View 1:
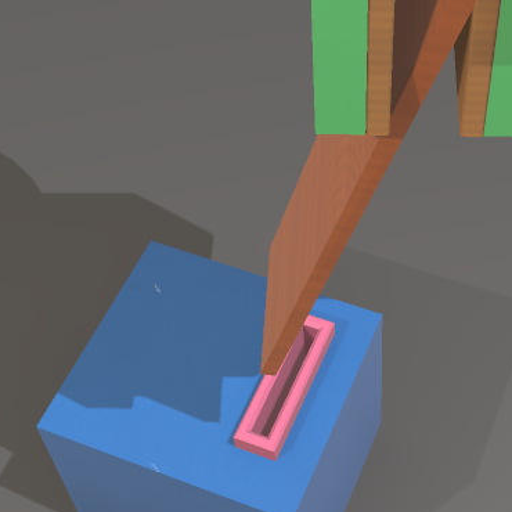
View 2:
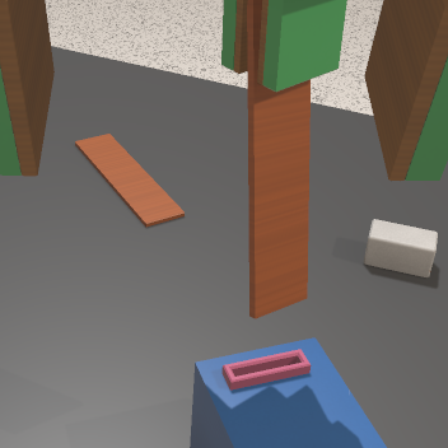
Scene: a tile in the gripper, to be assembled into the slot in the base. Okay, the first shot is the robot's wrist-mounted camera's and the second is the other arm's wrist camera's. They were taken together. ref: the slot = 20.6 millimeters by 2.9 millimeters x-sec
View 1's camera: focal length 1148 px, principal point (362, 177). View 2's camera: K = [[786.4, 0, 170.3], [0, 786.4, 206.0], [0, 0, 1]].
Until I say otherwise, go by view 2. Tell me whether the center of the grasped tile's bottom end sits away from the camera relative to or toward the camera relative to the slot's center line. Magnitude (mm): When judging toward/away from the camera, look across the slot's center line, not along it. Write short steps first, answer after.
View 2: tip at (279, 307), slot at (267, 364)
View 1: tip at (272, 310), slot at (285, 376)
Let g be the gap along the axis, d the offset away from view 2's camera, and s the offset to the right in view 2
s ≈ 1.2 mm
In view 2 it looks 15.5 mm out along the axis: 0.71 g + 0.7 d = 15.5
In view 1 it looks 9.6 mm out along the axis: 0.5 g - 0.73 d - 0.46 s = 9.6
Solving: g = 21.2 mm, d = 0.6 mm
So: 0.6 mm away

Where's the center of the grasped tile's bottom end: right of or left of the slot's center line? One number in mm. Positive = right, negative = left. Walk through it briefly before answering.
Tip at (279, 307), slot at (267, 364)
Gap along the axis ≈ 21.3 mm
Pushed straight in, it lands at (271, 363)
Its miss has a component of 4.3 px right
Scale that way ≈ 3.52 px/mm
Offset = 4.3 / 3.52 = 1.2 mm
So: +1.2

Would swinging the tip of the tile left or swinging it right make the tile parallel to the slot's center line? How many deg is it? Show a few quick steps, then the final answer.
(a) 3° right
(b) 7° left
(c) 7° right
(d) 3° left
Tip at (279, 307)
50 mm back along its center line: (279, 127)
If it were straight, that would be at (301, 148)
The difference has a component of 24.3 px left
At about 4.12 px/mm, that's 24.3 / 4.12 = 5.9 mm
Its upper end leans asin(5.9 / 50) = 7° that way, so its tip points right
So: b

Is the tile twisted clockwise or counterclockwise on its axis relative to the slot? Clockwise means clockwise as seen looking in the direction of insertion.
Counterclockwise

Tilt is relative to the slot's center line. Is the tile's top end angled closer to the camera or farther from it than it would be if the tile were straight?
It's angled farther from the camera.

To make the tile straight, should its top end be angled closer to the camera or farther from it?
It should be angled closer to the camera.

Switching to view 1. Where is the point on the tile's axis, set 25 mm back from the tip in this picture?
(311, 228)

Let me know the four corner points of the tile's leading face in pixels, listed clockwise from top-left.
(269, 248), (284, 250), (275, 376), (260, 374)

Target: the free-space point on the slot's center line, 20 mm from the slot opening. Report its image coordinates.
(277, 307)

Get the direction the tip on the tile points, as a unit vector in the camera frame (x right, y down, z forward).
[-0.26, 0.51, 0.82]

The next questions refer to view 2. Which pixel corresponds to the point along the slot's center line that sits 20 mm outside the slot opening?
(273, 311)

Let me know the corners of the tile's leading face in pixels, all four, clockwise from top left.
(249, 317), (301, 296), (307, 298), (255, 319)

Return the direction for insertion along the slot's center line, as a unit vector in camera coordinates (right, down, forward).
[-0.03, 0.83, 0.56]

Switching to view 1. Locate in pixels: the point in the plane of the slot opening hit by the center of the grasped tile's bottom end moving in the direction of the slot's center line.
(281, 383)
